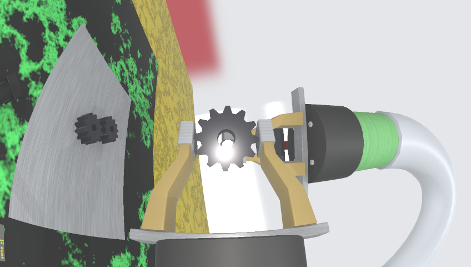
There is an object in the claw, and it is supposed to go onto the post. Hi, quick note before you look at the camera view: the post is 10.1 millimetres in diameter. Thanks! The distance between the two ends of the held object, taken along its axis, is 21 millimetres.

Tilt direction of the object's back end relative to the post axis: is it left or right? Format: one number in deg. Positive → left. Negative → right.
-1
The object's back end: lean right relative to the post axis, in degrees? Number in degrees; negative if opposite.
+1
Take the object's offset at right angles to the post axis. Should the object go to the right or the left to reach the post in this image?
The right
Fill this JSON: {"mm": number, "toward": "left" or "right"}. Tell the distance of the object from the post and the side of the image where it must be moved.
{"mm": 1, "toward": "right"}
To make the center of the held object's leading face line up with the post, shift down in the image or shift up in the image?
down
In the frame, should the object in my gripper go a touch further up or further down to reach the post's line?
down
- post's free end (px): (228, 146)
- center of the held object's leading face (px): (226, 140)
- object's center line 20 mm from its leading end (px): (226, 138)
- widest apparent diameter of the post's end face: 13 px
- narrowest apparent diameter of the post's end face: 13 px
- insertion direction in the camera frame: [-0.04, 0.08, 1.00]
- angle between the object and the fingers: 59°
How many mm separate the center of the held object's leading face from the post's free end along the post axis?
Can't tell exactly from nearly end-on: roughly 6 to 23 mm. A side view would settle it.
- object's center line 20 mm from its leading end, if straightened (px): (226, 138)
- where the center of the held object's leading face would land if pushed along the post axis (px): (226, 140)
